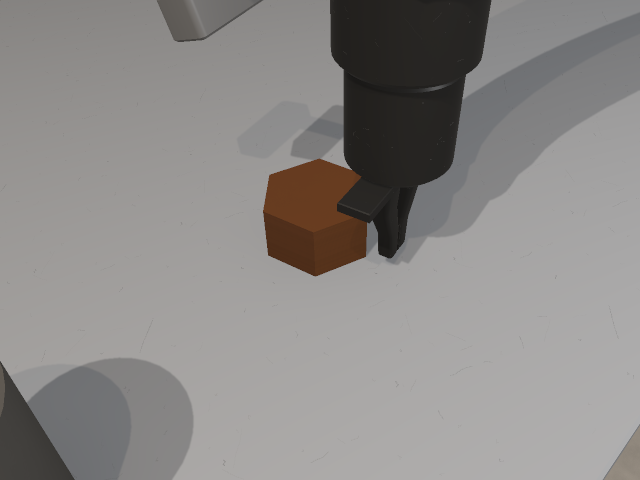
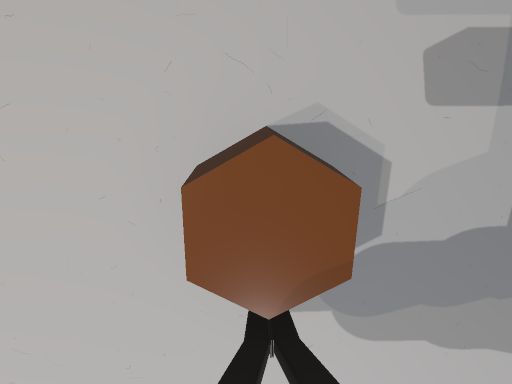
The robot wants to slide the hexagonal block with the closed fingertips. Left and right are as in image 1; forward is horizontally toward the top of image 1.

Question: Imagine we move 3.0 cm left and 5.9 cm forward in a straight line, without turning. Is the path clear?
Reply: No.
